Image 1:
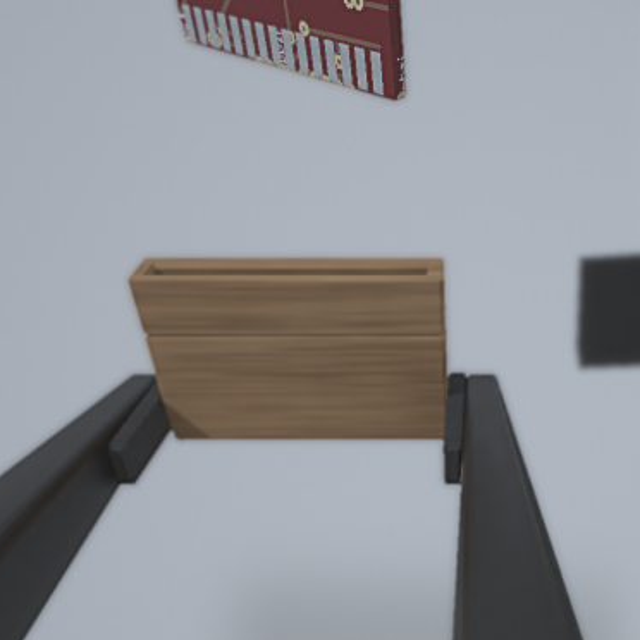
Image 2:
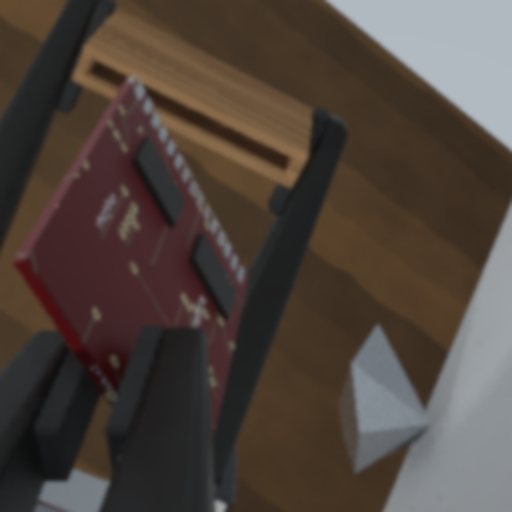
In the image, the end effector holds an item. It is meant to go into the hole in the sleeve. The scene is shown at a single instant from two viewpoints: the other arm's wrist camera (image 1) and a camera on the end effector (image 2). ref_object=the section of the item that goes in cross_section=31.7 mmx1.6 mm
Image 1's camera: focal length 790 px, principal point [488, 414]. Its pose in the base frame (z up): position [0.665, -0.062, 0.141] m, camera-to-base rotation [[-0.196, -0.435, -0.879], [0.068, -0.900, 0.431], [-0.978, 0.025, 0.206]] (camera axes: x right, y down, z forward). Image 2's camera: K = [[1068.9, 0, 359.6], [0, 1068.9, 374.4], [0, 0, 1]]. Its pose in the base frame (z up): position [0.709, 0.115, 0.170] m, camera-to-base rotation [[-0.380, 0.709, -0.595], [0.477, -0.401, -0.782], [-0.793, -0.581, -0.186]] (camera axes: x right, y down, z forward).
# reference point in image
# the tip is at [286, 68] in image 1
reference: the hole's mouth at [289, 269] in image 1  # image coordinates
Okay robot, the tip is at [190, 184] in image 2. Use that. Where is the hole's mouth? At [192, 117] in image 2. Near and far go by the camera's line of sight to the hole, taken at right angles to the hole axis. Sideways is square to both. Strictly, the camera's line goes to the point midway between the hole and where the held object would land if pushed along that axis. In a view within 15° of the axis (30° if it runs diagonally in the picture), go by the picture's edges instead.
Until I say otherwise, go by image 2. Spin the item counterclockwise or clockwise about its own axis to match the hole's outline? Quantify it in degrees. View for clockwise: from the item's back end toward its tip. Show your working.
Across its tip, its midline runs from [131, 76] to [243, 280]
Matched to the hole, that would run from [78, 130] to [296, 235]
So it's rolled about 39° clockwise
Answer: Counterclockwise, 39 deg
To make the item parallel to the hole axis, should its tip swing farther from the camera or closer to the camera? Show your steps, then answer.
Tip at [190, 184]
50 mm back along its center line: [111, 396]
If it were straight, that would be at [120, 376]
The difference has a component of 22.8 px farther from the camera
At about 8.82 px/mm, that's 22.8 / 8.82 = 2.6 mm
Its back end leans asin(2.6 / 50) = 3° that way, so its tip points closer to the camera
Answer: Farther
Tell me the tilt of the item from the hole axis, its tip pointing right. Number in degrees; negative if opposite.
0
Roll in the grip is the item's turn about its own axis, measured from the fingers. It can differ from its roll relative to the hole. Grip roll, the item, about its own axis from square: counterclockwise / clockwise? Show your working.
Across its tip, its midline runs from [131, 76] to [243, 280]
Square in the fingers, that would run from [177, 66] to [202, 287]
So it's rolled about 22° counterclockwise
Answer: Counterclockwise
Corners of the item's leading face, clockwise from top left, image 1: [184, 42], [197, 39], [407, 98], [395, 102]
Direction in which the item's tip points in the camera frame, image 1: [0.00, 0.77, 0.64]
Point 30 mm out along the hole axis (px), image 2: [161, 190]
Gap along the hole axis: 22.4 mm
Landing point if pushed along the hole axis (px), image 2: [210, 130]
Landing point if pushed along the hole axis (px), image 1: [315, 271]
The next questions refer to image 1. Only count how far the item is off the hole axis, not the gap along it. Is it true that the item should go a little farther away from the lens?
Yes
